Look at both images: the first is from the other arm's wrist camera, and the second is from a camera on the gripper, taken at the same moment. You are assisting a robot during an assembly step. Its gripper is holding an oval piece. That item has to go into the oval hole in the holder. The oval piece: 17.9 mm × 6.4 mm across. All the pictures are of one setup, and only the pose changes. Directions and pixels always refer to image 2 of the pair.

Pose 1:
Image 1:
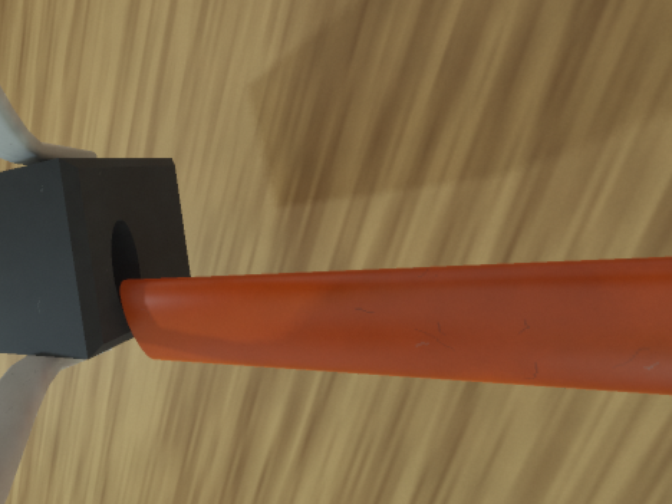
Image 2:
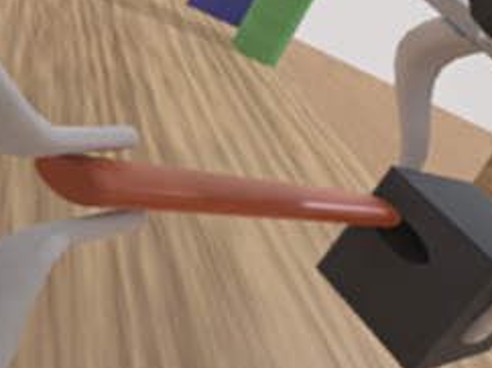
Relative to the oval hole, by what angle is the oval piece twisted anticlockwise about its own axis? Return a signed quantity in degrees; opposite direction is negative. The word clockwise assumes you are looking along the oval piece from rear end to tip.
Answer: 22
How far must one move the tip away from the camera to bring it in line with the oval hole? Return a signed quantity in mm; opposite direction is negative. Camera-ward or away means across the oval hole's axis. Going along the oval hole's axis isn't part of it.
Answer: -8
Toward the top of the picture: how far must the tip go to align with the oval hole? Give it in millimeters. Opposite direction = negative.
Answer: -6
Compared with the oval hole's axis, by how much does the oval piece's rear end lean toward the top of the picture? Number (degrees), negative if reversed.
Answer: 0
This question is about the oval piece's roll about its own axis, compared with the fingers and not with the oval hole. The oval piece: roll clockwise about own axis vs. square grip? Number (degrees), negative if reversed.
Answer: 22
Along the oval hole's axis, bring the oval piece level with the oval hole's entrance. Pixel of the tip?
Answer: (371, 209)

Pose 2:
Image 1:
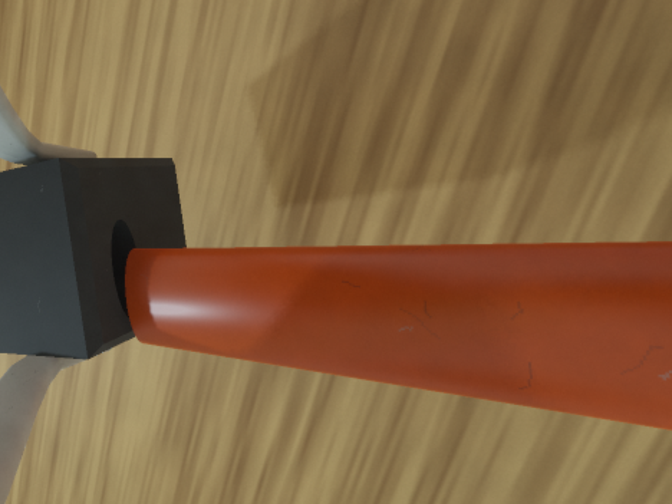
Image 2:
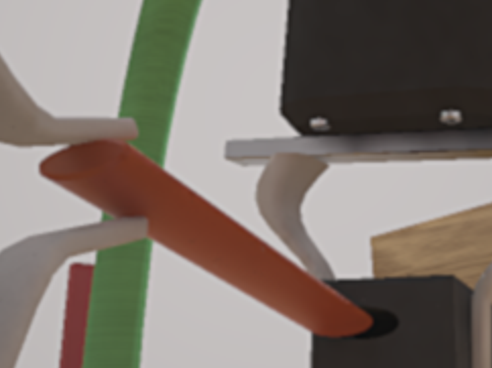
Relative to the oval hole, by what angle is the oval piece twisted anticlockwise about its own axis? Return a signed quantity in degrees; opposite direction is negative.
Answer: 0
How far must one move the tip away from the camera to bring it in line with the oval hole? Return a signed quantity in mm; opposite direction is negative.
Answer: -5
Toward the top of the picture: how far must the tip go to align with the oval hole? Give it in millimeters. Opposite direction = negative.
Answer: 2
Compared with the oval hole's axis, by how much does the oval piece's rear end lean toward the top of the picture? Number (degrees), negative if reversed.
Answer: 6
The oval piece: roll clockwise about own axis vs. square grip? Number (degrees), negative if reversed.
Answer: -1
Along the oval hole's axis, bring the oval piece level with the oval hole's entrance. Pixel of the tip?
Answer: (340, 323)

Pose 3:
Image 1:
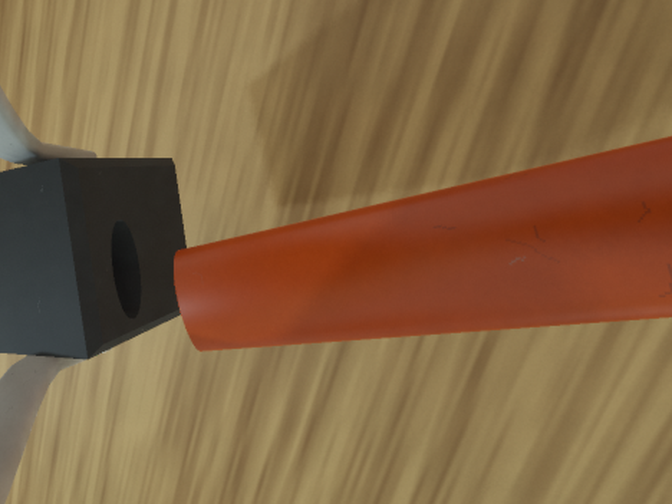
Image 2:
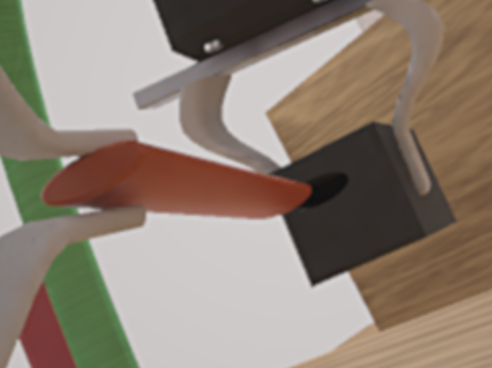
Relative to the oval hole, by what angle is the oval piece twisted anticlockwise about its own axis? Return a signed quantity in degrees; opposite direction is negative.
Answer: -1
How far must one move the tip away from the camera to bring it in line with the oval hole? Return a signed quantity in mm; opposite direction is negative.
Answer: -6
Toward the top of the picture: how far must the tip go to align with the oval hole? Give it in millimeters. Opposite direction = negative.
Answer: 2
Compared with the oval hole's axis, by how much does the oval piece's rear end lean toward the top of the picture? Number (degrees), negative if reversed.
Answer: 5
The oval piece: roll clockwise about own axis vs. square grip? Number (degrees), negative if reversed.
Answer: -17
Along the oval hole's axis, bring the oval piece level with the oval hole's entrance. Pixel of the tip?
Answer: (298, 199)
